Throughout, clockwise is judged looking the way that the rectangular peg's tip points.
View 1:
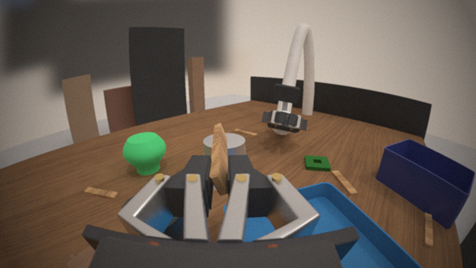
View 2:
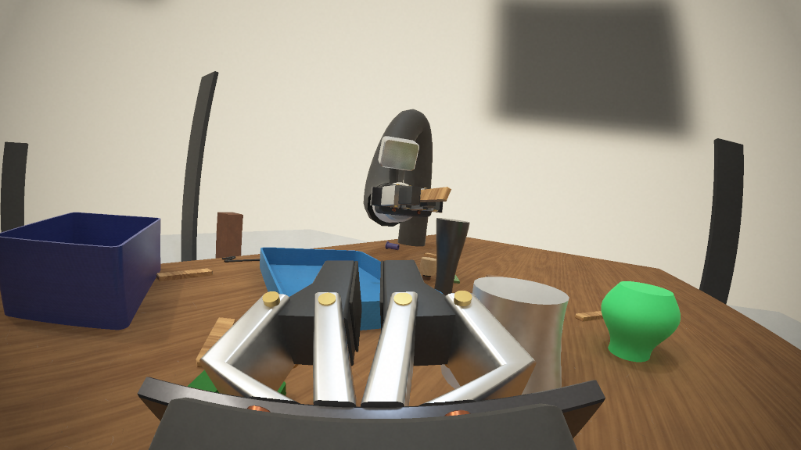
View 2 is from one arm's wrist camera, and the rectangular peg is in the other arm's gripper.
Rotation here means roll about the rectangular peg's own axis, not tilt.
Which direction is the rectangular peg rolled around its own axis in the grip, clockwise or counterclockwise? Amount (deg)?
20° counterclockwise
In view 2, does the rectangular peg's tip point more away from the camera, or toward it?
Toward
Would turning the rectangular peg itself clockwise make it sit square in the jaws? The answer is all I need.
Yes
